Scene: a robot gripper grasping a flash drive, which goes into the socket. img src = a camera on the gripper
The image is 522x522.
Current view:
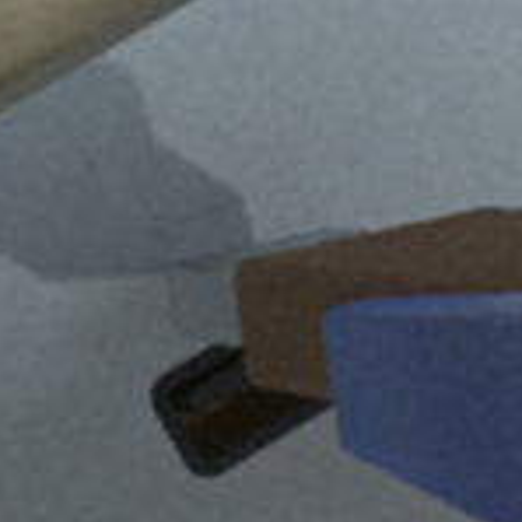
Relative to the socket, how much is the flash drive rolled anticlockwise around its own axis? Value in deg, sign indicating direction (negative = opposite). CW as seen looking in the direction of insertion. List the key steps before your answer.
Across its tip, its midline runs from x=246, y=244 to x=257, y=317
Matched to the socket, that would run from x=236, y=248 to x=267, y=313
So it's rolled about 19° clockwise
=> -19
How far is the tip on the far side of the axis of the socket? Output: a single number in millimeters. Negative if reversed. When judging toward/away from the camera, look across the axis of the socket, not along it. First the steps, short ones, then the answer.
Tip at x=252, y=281, socket at x=267, y=378
Gap along the axis ≈ 4.9 mm
Pushed straight in, it lands at x=224, y=282
Its miss has a component of 44.1 px nearer to the camera
Scale that way ≈ 15.52 px/mm
Offset = 44.1 / 15.52 = 2.8 mm
=> -2.8
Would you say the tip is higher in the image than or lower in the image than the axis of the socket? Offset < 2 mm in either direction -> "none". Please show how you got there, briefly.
Tip at x=252, y=281, socket at x=267, y=378
Gap along the axis ≈ 4.9 mm
Pushed straight in, it lands at x=224, y=282
Its miss has a component of 95.2 px toward the top of the picture
Scale that way ≈ 16.11 px/mm
Offset = 95.2 / 16.11 = 5.9 mm
=> higher
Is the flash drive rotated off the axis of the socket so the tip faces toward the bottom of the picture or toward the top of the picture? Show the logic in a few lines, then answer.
Tip at x=252, y=281
10 mm back along its center line: x=349, y=292
If it were straight, that would be at x=314, y=279
The difference has a component of 12.0 px toward the bottom of the picture
At about 17.64 px/mm, that's 12.0 / 17.64 = 0.7 mm
Its back end leans asin(0.7 / 10) = 4° that way, so its tip points toward the top of the picture
=> up
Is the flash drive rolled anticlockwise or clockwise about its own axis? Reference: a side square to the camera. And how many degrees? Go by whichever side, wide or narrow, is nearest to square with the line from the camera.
17° anticlockwise
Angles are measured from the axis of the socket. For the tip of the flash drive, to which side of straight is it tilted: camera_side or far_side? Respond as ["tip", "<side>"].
["tip", "camera_side"]
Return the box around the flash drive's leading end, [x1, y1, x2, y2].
[160, 226, 341, 337]
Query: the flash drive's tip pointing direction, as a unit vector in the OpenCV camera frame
[-0.32, -0.01, 0.95]
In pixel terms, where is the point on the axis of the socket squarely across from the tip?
x=297, y=380
